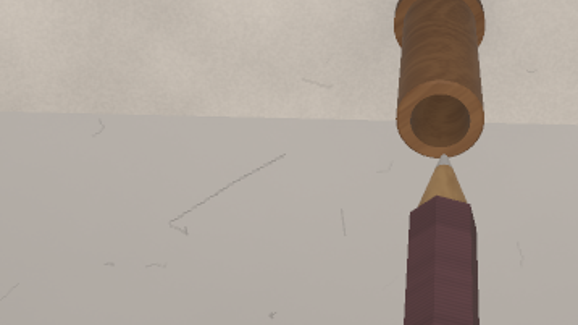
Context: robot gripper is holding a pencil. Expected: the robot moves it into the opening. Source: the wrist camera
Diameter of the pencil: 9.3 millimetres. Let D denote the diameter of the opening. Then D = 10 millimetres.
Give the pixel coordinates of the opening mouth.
[440, 121]
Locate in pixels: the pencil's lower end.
[444, 157]
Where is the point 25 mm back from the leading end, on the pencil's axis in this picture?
[442, 295]
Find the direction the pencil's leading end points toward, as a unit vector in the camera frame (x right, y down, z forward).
[0.02, -0.51, 0.86]
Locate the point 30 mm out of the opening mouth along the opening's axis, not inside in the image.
[441, 228]
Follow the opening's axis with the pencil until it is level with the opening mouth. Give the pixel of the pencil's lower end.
[443, 88]
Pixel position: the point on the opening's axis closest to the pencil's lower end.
[440, 192]
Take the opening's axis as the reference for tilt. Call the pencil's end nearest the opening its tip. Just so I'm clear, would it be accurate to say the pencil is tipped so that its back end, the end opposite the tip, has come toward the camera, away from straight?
No
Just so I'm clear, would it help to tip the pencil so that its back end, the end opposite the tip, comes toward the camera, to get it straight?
Yes
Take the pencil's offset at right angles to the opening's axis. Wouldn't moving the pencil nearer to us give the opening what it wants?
No
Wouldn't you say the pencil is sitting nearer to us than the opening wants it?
Yes
